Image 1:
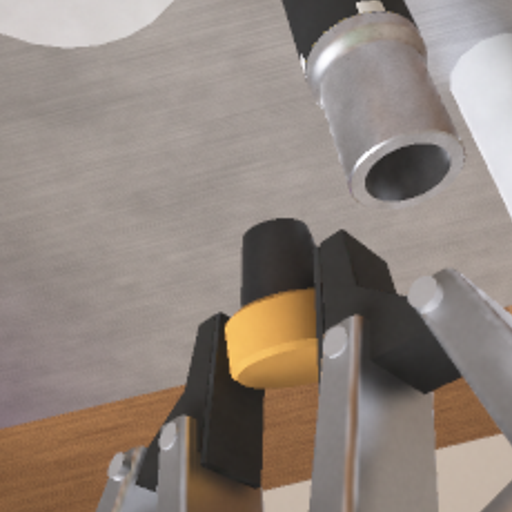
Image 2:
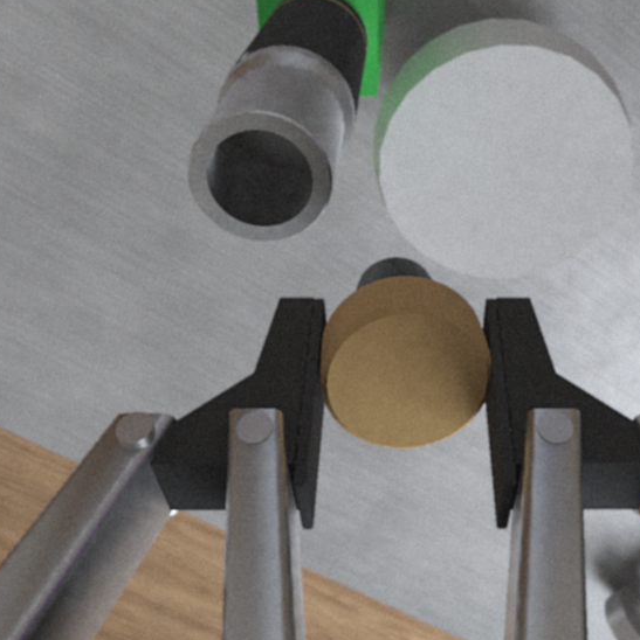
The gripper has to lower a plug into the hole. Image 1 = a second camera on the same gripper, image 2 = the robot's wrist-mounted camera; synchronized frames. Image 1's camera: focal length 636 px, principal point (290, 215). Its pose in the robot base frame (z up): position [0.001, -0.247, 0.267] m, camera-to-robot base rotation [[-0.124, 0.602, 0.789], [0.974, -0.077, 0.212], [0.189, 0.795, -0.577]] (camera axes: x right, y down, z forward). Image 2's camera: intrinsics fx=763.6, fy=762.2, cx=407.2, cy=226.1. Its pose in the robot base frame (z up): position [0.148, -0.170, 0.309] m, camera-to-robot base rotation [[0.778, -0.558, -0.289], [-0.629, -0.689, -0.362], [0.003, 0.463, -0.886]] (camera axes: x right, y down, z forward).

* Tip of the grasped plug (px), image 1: (275, 235)
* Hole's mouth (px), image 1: (407, 173)
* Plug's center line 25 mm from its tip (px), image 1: (299, 358)
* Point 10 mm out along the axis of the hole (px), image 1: (422, 212)
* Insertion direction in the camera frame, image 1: [-0.19, -0.79, 0.58]
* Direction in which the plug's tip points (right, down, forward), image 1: [-0.18, -0.85, 0.49]
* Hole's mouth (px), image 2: (259, 179)
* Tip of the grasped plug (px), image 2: (395, 291)
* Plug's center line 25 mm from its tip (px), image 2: (406, 375)
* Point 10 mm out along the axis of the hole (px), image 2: (249, 205)
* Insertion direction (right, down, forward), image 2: [0.00, -0.46, 0.89]
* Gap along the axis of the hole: 7.8 mm
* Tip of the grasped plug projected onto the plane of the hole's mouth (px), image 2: (395, 268)
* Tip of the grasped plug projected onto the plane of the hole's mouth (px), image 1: (269, 204)

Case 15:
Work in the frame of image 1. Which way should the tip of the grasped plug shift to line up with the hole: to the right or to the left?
Right

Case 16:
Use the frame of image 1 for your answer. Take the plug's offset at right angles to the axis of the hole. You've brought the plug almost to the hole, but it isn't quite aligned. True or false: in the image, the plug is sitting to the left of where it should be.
True

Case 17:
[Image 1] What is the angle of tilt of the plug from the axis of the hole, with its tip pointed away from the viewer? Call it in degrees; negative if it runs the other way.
-5.5

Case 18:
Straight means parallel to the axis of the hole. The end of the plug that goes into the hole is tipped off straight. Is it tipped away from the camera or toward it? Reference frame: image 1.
toward

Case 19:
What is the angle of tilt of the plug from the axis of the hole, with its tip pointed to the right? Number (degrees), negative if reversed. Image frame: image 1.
2.0
